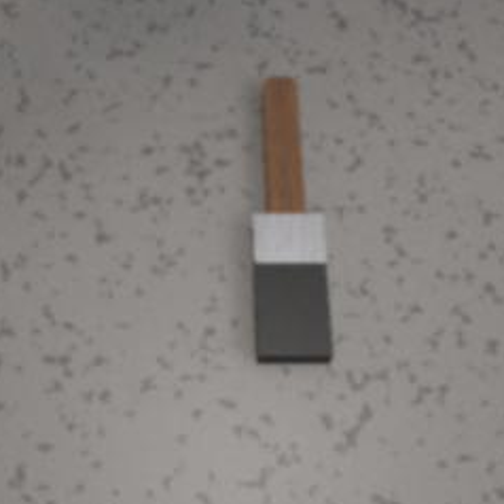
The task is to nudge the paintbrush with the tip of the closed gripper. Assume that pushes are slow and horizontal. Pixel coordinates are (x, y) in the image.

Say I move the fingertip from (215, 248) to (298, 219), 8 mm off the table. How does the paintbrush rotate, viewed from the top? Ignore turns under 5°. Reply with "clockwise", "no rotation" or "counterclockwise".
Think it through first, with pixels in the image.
In the image, it goes mostly right.
The center of mass is at (286, 225).
The push's line passes through the center of mass.
Pushing right, through the center of mass, slides it with almost no turn.
Answer: no rotation
